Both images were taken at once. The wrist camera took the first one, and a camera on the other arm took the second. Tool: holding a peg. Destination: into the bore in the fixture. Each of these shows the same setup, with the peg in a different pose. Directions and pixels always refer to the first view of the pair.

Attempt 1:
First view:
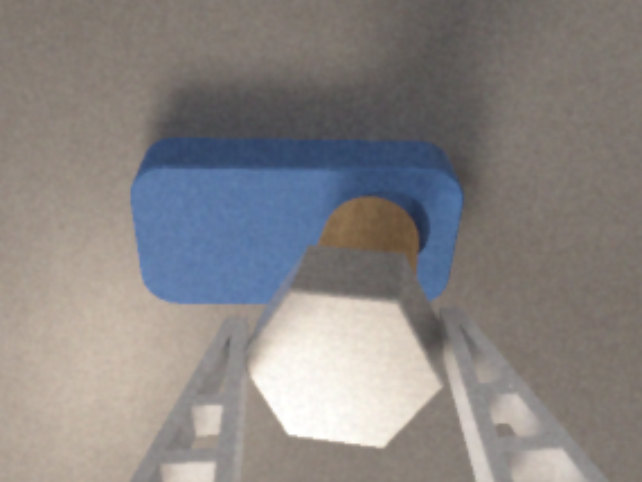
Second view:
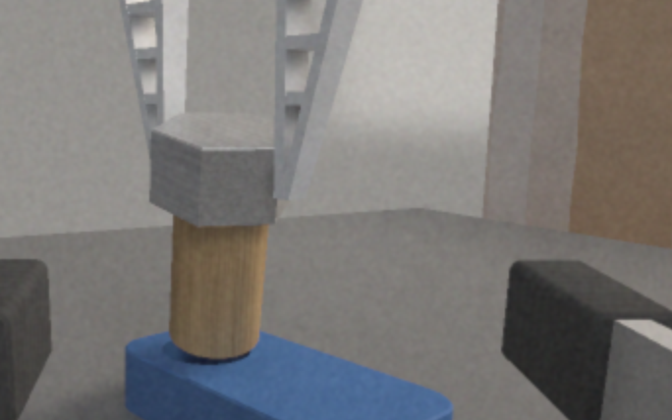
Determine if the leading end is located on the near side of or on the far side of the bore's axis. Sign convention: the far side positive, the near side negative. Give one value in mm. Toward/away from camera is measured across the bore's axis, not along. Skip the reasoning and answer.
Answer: -1.8
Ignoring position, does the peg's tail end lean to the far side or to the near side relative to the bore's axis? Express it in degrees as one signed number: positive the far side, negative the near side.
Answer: -11
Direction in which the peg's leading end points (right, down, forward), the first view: [0.19, -0.46, 0.87]
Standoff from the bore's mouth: 6.1 mm

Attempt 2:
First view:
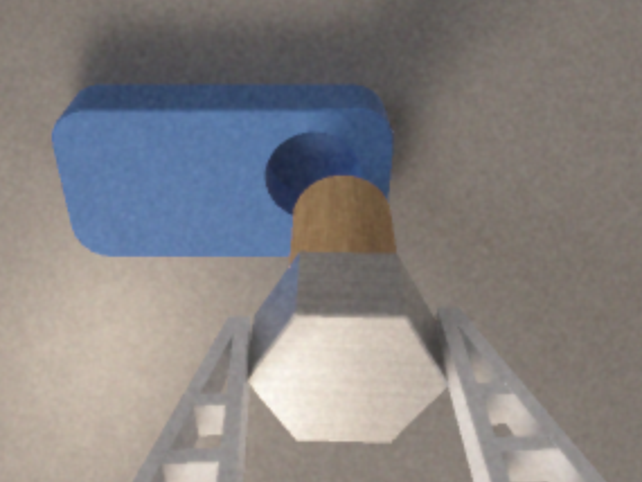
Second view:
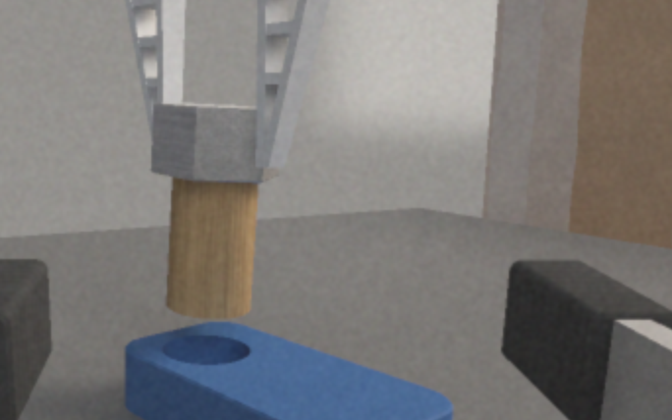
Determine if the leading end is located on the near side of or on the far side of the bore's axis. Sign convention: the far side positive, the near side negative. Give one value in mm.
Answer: 7.7
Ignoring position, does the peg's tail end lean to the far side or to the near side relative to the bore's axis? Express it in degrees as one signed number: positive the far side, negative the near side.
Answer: 0
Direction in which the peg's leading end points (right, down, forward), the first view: [0.04, -0.59, 0.81]
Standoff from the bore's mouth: 10.3 mm

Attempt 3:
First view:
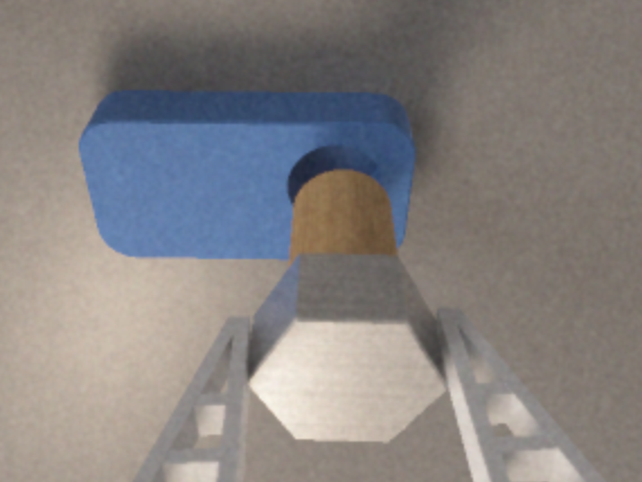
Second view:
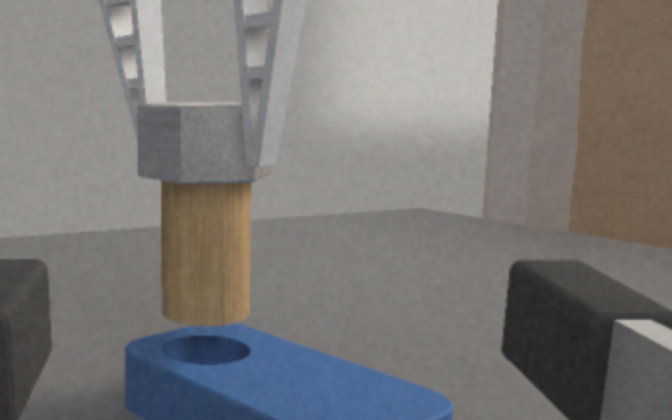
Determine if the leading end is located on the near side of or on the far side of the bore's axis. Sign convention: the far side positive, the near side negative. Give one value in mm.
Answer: 1.1
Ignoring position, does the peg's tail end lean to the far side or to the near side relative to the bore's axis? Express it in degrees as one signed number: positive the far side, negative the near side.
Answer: -2
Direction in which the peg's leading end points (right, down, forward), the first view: [0.04, -0.62, 0.78]
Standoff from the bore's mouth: 10.7 mm

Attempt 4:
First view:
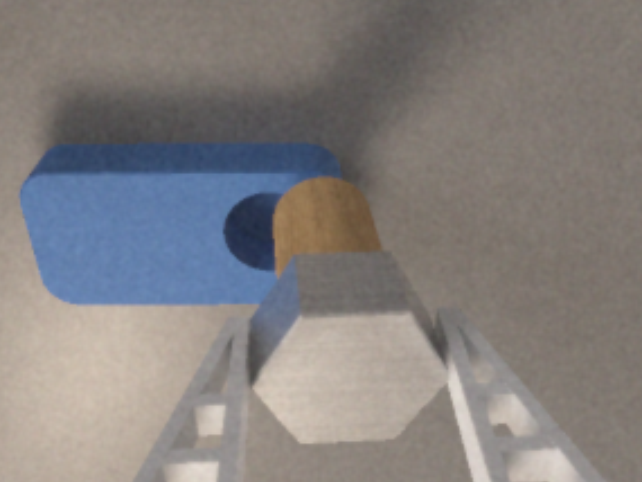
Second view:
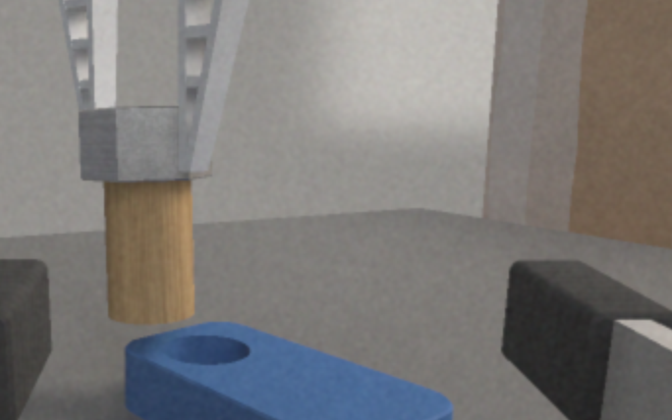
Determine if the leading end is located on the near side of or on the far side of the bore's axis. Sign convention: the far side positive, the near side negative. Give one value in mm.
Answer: -9.2
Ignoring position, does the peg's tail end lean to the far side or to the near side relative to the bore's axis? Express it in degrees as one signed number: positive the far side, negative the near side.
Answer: 0
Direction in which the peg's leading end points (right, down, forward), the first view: [-0.06, -0.58, 0.81]
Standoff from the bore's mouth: 9.1 mm

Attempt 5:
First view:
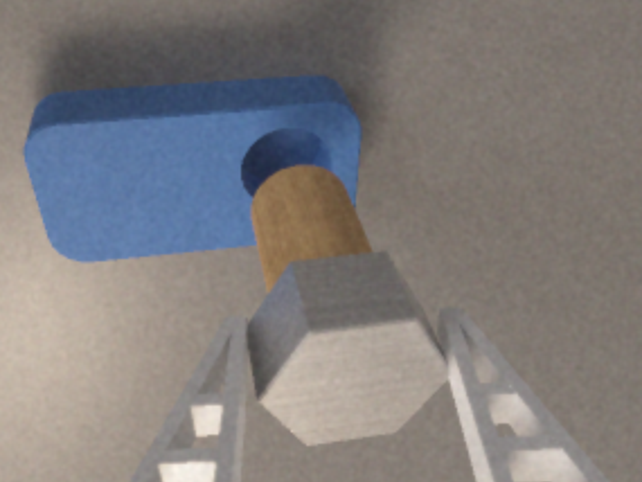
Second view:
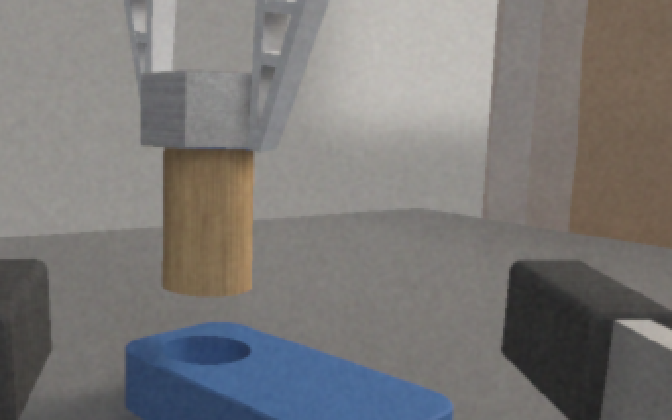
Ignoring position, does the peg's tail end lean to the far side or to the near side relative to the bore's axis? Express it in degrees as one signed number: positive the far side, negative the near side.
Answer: 0
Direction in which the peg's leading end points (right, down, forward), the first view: [-0.18, -0.65, 0.74]
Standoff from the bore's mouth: 18.9 mm

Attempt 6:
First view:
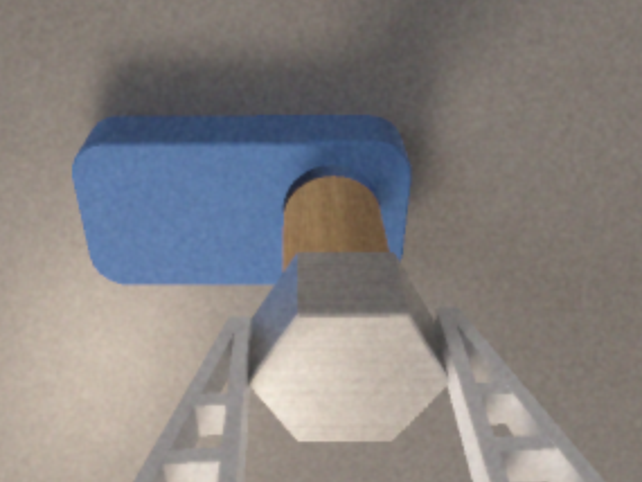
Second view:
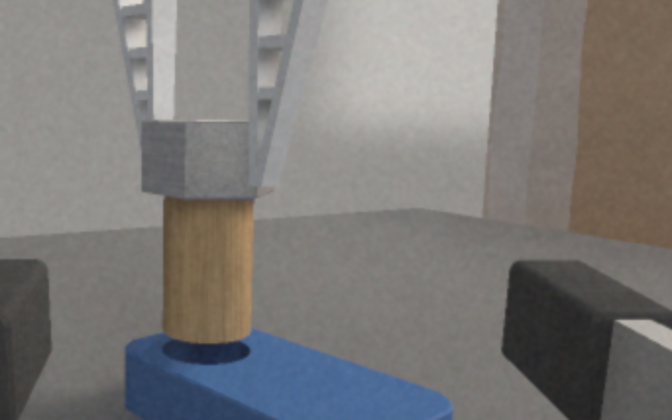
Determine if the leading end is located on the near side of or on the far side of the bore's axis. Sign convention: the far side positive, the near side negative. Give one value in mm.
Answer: 0.0
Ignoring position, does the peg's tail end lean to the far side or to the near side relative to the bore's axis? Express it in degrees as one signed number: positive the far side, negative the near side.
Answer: 0
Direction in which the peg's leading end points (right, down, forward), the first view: [-0.01, -0.58, 0.81]
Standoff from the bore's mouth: 6.1 mm
